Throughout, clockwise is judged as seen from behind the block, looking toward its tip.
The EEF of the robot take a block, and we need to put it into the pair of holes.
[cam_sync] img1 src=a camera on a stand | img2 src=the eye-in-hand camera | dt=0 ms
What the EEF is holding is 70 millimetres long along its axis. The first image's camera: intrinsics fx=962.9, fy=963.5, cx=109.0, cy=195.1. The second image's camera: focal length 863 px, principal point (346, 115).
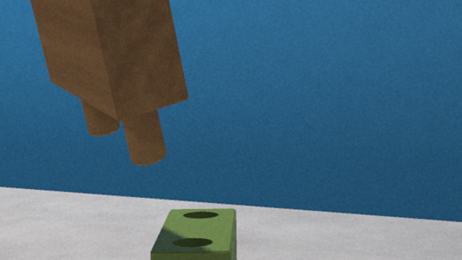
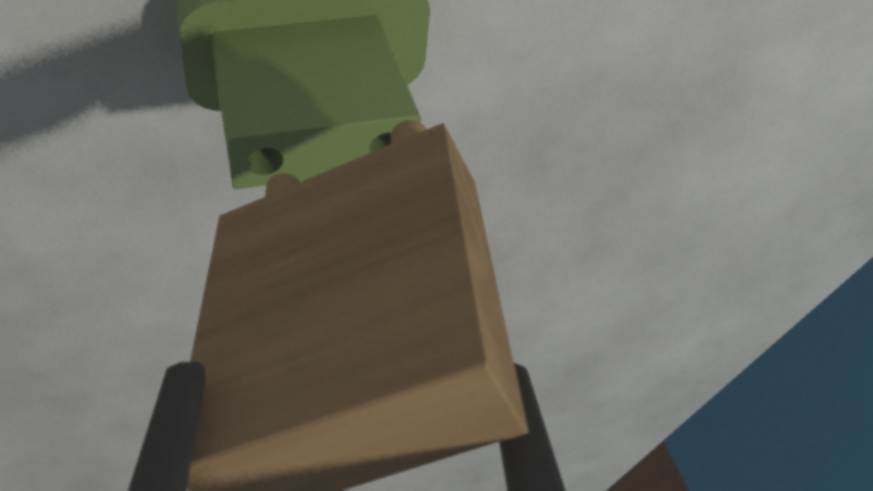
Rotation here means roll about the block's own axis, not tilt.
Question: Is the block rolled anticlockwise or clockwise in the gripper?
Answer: anticlockwise

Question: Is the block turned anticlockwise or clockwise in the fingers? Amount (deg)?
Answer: 27 deg anticlockwise
